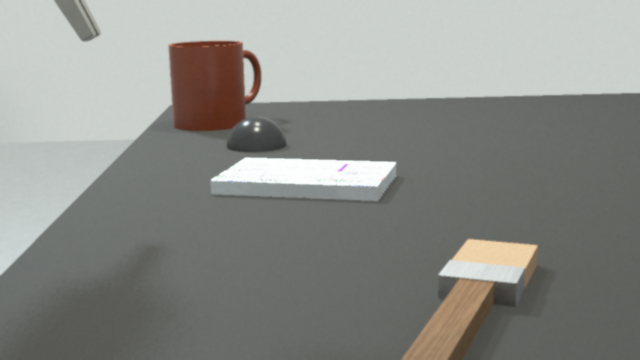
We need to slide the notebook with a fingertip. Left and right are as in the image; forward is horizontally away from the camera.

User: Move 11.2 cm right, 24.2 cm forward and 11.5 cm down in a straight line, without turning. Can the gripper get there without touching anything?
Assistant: No
